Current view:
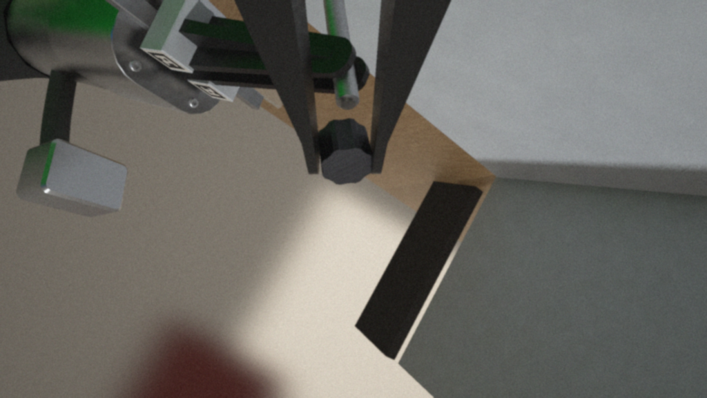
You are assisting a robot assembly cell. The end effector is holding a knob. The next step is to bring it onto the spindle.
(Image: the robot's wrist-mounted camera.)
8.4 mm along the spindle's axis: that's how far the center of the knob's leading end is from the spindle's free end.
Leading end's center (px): [342, 136]
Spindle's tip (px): [348, 105]
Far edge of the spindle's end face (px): [348, 109]
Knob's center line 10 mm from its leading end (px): [345, 156]
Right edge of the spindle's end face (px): [355, 104]
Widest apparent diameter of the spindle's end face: 15 px
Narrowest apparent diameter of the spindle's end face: 9 px
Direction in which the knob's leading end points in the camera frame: [-0.14, -0.78, 0.61]
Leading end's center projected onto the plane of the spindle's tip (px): [339, 117]
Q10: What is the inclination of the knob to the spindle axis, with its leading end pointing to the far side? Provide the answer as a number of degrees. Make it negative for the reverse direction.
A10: +15
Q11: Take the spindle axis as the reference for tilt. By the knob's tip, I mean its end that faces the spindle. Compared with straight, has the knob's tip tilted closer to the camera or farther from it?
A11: Farther from the camera.
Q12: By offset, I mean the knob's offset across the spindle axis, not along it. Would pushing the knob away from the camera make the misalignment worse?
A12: Yes
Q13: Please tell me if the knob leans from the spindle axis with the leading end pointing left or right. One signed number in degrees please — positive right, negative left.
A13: -2
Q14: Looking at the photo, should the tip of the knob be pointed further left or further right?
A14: It should be pointed further right.
